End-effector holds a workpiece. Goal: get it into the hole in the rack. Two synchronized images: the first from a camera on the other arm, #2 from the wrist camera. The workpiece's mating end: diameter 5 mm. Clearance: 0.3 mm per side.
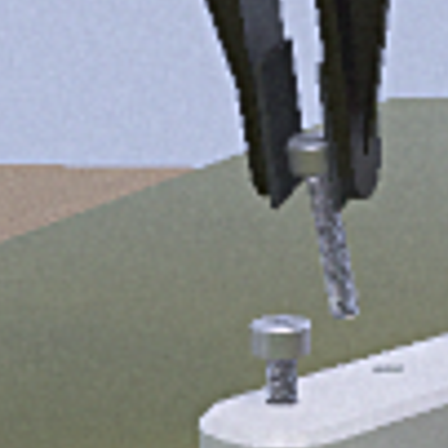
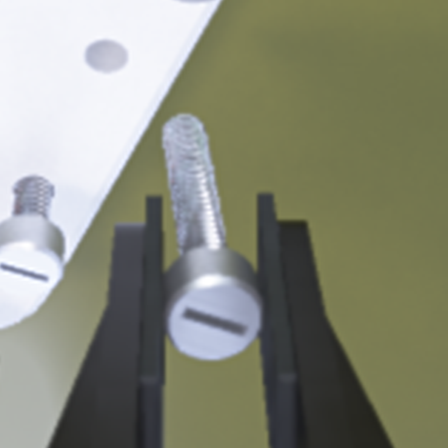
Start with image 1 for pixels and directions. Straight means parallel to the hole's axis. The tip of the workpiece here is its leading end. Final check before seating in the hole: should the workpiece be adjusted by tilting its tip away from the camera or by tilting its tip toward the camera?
It should be adjusted by tilting its tip 10° toward the camera.
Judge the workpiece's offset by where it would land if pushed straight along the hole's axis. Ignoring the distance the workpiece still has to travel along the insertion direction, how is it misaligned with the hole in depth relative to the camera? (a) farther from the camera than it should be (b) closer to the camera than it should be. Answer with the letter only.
a
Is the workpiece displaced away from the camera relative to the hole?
Yes
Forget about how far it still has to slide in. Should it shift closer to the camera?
Yes
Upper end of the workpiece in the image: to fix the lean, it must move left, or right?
right
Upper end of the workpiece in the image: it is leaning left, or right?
left
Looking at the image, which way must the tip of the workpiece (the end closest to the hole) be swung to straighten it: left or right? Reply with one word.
left
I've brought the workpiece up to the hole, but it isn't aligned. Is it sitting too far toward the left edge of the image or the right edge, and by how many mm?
The left edge, 7.2 mm
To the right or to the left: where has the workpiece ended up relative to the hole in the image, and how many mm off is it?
To the left, 7.2 mm
